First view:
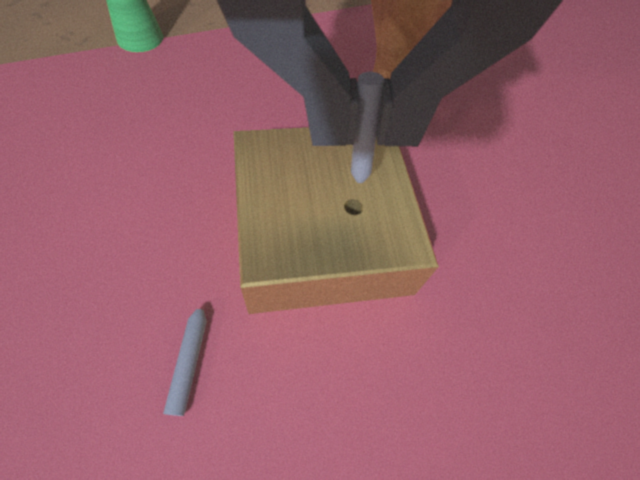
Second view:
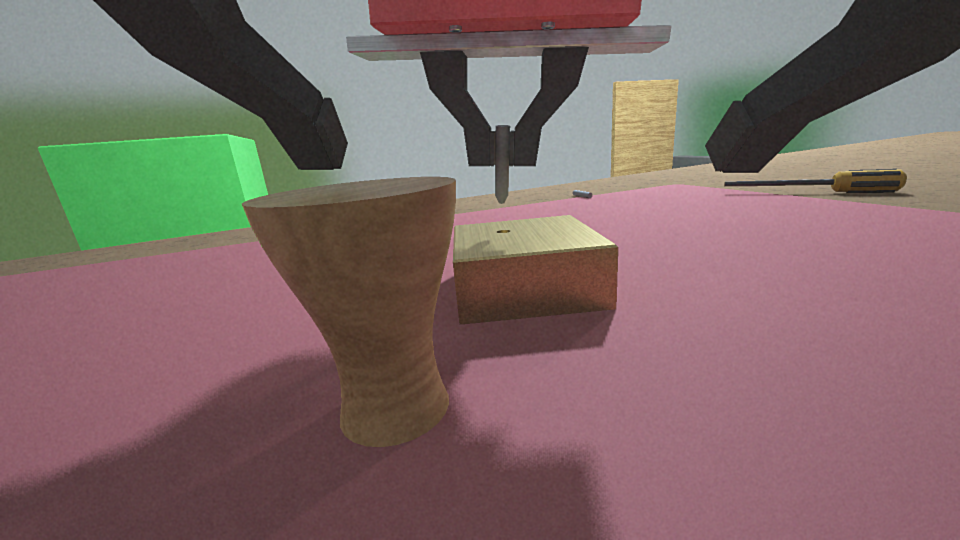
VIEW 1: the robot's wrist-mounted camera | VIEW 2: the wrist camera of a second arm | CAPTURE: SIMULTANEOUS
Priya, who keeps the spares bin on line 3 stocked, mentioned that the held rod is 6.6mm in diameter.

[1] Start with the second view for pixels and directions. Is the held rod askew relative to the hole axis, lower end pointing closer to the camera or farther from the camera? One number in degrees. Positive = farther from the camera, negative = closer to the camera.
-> 8.3
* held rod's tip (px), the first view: (360, 180)
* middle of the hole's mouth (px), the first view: (353, 207)
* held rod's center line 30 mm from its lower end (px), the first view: (368, 97)
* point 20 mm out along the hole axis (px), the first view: (363, 171)
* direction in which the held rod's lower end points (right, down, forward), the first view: [0.01, 0.60, 0.80]
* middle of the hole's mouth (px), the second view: (503, 231)
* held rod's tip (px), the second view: (501, 202)
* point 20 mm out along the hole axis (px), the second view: (500, 191)
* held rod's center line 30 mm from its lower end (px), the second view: (502, 138)
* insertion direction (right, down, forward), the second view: [0.08, 0.94, 0.32]
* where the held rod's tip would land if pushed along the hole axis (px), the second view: (503, 231)
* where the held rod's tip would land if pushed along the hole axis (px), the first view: (353, 205)

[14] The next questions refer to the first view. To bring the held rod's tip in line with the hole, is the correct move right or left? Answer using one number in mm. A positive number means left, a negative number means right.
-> -0.3
